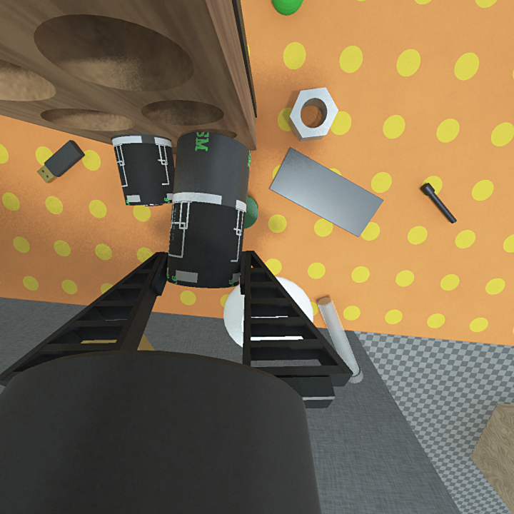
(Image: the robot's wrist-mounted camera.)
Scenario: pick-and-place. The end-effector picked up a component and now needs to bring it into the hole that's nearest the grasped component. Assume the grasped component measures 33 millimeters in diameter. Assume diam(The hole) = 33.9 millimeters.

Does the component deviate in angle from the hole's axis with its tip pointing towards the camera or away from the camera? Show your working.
If it were straight, the component would be seen about 81° from end-on
It's seen about 69° from end-on
Its back end leans 81 - 69 = 12° towards the camera, so its tip points away from the camera
=> away

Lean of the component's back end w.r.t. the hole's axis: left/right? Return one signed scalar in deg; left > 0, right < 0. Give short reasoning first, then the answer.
Tip at [215, 149]
50 mm back along its center line: [206, 258]
If it were straight, that would be at [224, 254]
The difference has a component of 19.4 px left
At about 2.05 px/mm, that's 19.4 / 2.05 = 9.5 mm
Its back end leans asin(9.5 / 50) = 11° that way, so its tip points right
=> +11

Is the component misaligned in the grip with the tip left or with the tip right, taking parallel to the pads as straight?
right

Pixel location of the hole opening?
[184, 114]

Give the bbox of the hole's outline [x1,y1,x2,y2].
[141, 100, 224, 125]

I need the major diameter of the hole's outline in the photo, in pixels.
83 px

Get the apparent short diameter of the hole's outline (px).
25 px

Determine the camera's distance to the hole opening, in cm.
11.9 cm

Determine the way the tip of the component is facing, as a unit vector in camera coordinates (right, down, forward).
[0.10, -0.99, -0.05]

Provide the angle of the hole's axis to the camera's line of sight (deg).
75°

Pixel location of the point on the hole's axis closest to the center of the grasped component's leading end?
[188, 150]

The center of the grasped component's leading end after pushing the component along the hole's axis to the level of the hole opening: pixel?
[212, 115]

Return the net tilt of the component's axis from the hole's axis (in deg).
17°
